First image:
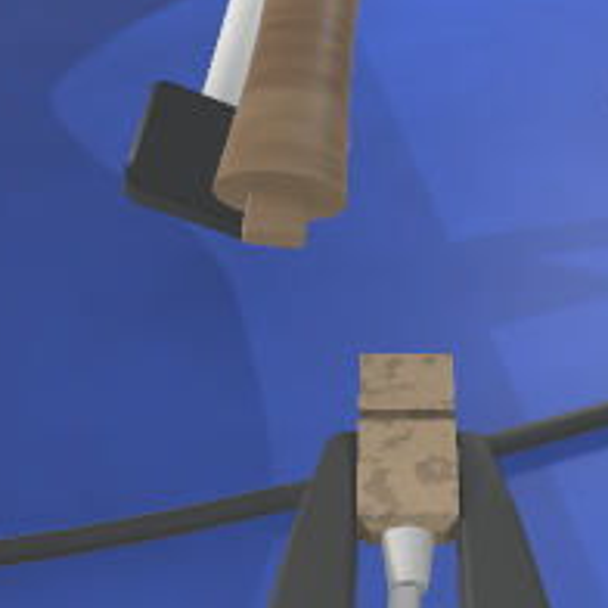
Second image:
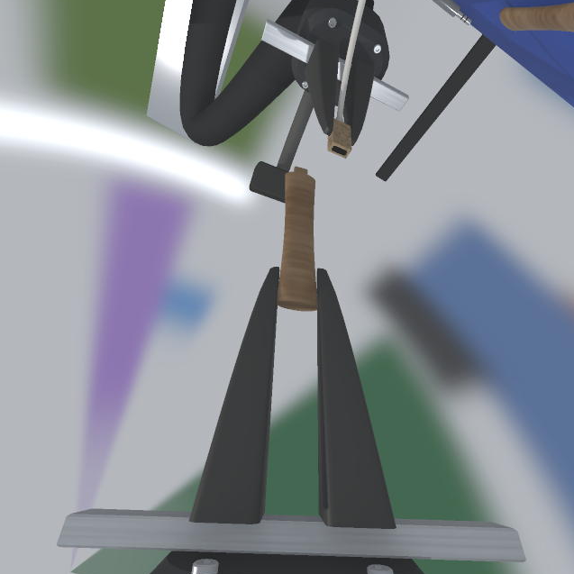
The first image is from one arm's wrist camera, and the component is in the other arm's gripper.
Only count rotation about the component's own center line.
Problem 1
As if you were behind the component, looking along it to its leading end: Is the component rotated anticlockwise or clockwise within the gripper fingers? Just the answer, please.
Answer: clockwise
